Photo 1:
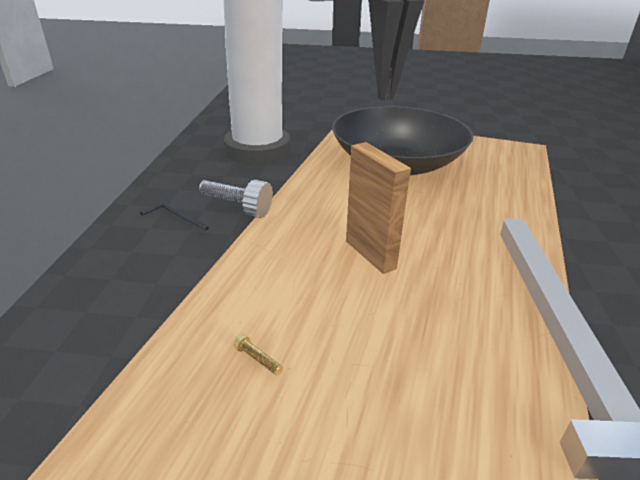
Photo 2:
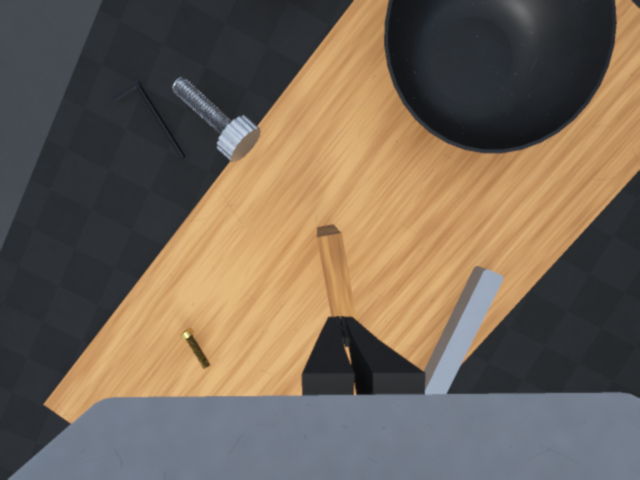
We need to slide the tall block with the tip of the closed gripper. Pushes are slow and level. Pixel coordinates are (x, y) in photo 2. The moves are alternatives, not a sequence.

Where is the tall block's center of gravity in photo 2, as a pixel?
(333, 266)

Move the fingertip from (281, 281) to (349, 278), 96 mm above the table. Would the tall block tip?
Yes

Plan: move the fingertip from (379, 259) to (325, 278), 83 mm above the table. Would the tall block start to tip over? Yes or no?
Yes
